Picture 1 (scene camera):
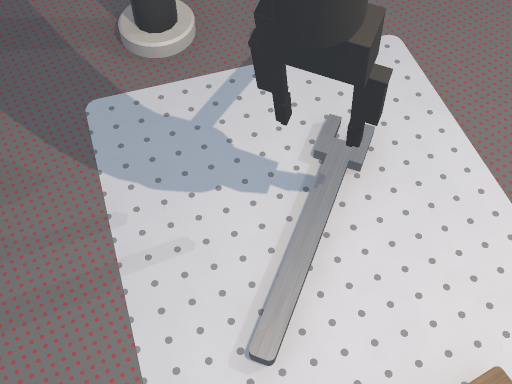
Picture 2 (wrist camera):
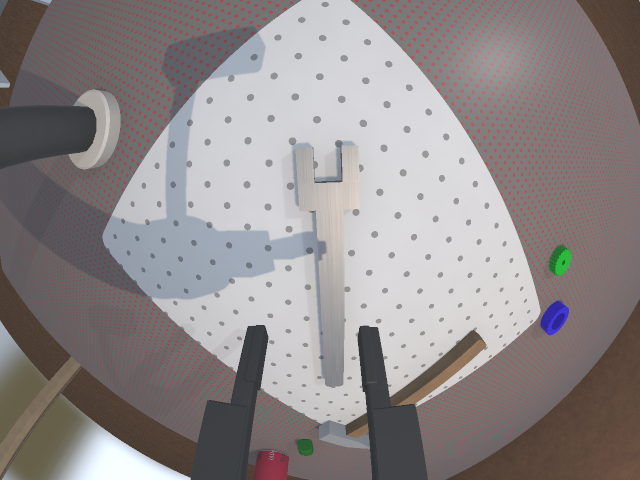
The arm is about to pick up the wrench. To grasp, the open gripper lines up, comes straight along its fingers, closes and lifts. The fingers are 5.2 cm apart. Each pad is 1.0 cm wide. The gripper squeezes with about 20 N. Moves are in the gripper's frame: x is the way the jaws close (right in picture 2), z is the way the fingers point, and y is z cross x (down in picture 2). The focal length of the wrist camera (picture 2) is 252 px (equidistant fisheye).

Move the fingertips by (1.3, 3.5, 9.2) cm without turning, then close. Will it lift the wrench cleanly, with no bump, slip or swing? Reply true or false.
true

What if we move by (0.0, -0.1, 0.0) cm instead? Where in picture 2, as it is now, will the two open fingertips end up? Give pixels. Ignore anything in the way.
(266, 330) and (358, 330)

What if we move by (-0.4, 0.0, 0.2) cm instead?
(261, 328) and (351, 330)
